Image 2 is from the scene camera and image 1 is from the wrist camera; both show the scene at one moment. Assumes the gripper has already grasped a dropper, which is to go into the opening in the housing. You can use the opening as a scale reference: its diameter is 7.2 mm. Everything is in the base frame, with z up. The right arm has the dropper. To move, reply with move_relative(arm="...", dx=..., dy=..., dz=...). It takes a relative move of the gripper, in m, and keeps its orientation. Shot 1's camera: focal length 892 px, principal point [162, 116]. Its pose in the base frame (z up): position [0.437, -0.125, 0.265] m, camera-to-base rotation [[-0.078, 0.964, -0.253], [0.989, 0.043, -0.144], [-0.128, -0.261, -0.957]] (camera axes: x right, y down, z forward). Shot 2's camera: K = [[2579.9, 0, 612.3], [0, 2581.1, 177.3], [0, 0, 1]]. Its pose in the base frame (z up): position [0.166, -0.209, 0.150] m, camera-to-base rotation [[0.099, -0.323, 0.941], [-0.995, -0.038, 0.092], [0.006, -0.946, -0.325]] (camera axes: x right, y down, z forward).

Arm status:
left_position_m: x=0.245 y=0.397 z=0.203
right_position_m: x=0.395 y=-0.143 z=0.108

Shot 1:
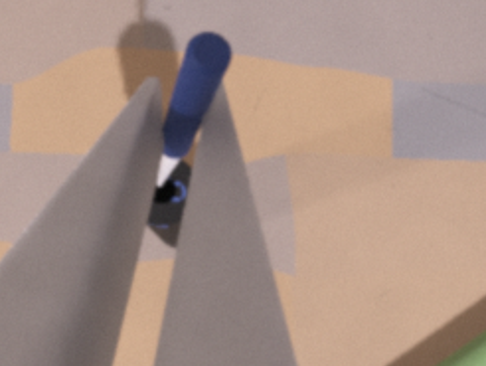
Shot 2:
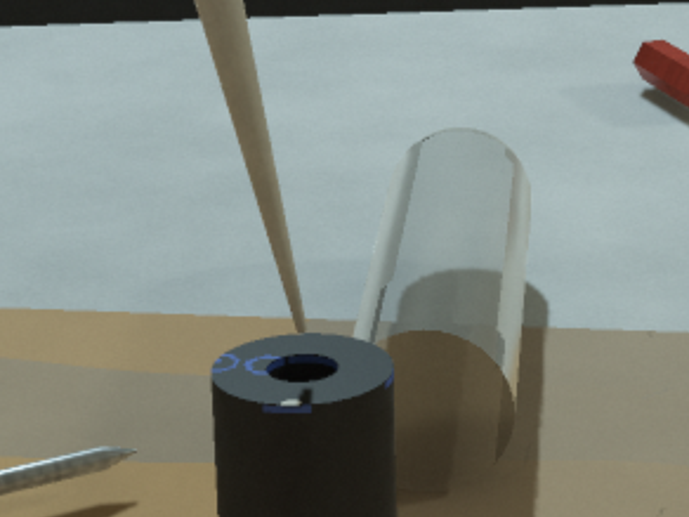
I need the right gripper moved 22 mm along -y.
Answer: move_relative(arm="right", dx=0.000, dy=-0.022, dz=0.000)

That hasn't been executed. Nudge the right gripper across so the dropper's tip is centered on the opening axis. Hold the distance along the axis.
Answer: move_relative(arm="right", dx=0.001, dy=0.000, dz=0.000)
